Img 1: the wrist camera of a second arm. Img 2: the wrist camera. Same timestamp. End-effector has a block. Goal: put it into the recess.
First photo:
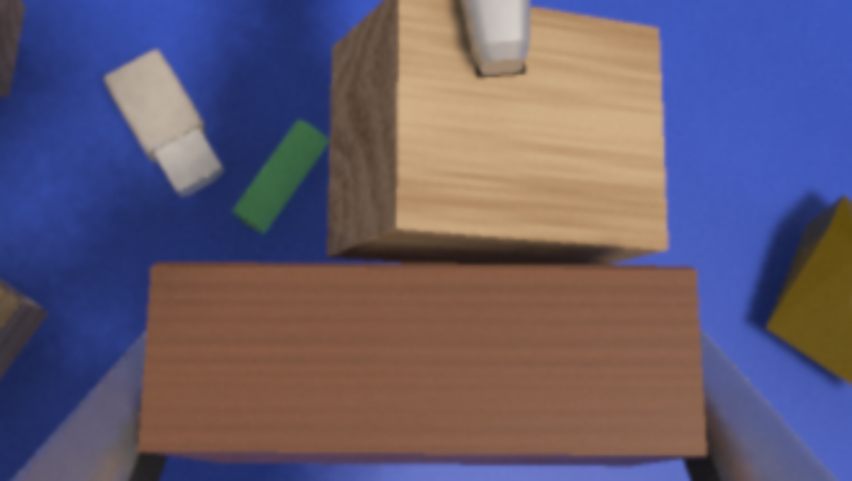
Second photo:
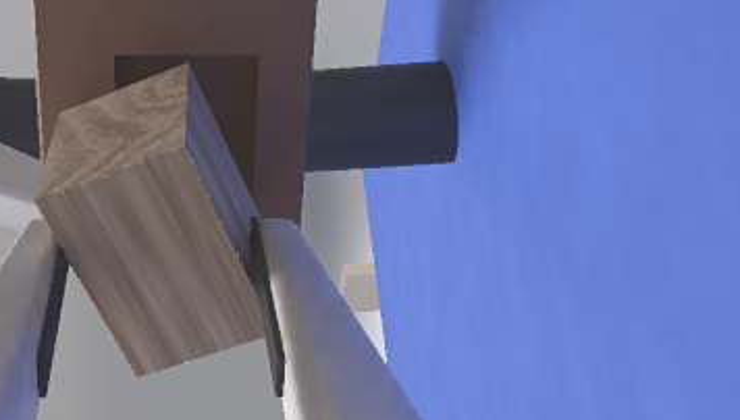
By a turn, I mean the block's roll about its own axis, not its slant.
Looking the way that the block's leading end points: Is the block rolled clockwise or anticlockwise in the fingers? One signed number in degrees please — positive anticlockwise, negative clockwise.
24
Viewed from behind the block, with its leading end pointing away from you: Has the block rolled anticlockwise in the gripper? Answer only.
yes
